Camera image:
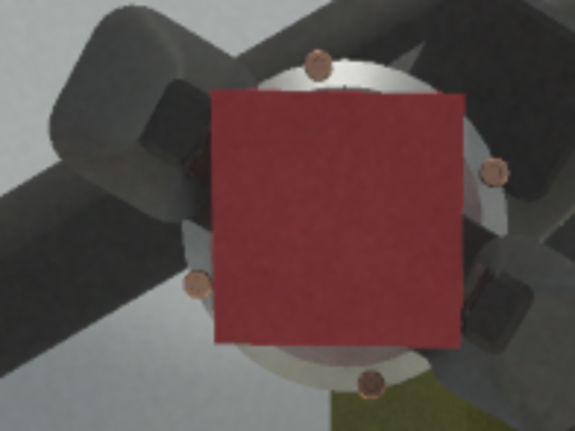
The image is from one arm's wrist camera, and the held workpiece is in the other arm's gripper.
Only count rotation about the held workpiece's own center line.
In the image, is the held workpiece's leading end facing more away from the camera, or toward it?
toward
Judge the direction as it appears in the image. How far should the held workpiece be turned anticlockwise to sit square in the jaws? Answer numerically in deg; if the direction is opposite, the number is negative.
-30
